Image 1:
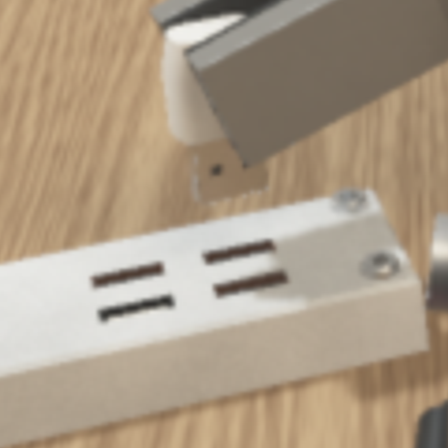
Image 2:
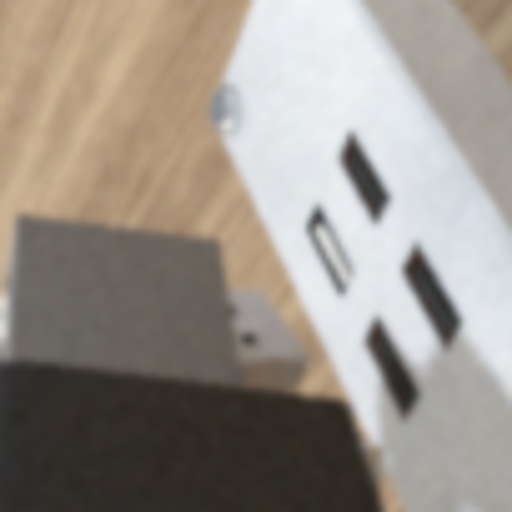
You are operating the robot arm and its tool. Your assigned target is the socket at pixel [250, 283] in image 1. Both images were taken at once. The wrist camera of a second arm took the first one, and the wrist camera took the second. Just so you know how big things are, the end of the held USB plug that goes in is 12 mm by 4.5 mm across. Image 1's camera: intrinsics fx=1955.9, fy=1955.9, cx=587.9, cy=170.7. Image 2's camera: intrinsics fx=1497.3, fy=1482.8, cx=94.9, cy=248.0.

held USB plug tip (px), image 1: (231, 192)
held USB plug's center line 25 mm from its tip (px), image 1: (215, 52)
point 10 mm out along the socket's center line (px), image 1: (242, 231)
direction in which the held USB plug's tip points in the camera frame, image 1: [0.02, 0.90, 0.44]
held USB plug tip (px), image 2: (280, 339)
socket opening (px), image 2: (390, 366)
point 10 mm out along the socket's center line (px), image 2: (310, 369)
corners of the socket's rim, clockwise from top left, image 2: (377, 312), (421, 394), (404, 423), (362, 340)
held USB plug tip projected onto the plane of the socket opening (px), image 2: (405, 336)
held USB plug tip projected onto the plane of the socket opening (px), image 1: (243, 271)
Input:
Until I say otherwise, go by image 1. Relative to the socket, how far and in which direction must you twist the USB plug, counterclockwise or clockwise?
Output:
Twist it 10° clockwise.
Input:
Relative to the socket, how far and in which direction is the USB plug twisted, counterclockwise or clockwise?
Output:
It's twisted 10° counterclockwise.
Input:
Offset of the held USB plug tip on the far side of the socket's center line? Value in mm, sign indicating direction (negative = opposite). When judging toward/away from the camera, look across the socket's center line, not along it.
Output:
+5
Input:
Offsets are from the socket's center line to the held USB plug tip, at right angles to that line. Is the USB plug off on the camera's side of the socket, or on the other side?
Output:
the other side
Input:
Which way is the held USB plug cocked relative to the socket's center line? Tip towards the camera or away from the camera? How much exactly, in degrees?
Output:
towards, 1°
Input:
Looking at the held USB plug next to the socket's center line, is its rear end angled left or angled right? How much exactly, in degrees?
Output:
right, 3°
